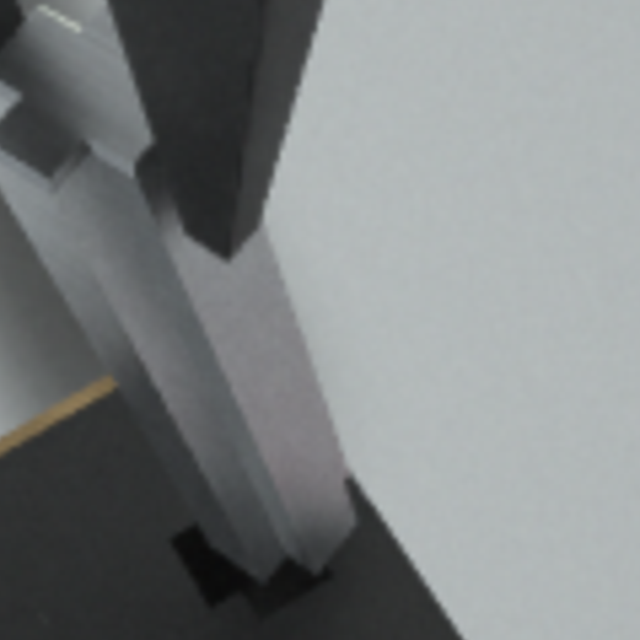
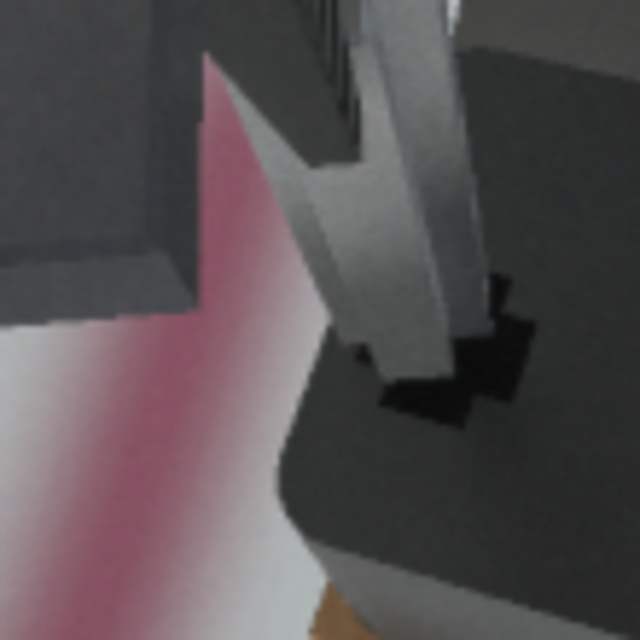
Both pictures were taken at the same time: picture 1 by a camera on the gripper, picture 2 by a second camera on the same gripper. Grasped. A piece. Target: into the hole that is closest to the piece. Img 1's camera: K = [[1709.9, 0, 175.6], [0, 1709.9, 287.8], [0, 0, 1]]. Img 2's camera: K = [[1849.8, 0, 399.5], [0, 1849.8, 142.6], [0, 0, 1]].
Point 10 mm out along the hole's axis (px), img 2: (438, 315)
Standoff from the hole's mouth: 7.0 mm
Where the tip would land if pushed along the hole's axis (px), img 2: (420, 325)
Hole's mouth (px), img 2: (446, 341)
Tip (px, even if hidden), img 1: (281, 511)
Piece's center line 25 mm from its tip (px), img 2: (398, 250)
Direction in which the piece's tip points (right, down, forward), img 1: [0.21, 0.46, 0.86]
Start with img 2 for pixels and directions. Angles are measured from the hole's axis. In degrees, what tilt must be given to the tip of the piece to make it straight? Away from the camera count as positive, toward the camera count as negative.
-5°
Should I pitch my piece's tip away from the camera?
No.
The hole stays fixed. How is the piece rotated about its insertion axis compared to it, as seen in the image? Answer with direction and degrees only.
counterclockwise 21 degrees
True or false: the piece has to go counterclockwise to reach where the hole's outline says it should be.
False.
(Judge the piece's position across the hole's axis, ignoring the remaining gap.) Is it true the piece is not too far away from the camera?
No
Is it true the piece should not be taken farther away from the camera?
Yes
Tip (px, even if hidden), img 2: (414, 307)
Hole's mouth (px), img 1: (256, 533)
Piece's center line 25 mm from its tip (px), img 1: (251, 445)
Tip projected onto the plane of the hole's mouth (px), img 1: (285, 526)
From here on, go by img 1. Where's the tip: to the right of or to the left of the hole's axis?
Right
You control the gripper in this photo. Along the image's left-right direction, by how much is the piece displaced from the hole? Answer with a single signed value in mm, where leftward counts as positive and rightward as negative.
-4.4 mm
